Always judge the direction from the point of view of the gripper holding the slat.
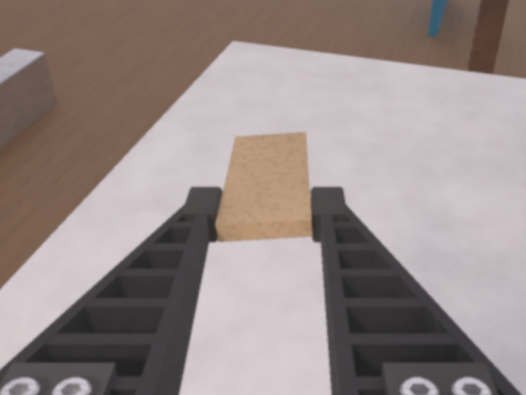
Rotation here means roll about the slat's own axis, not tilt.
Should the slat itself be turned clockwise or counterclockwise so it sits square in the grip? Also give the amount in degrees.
Clockwise, 4.0 degrees
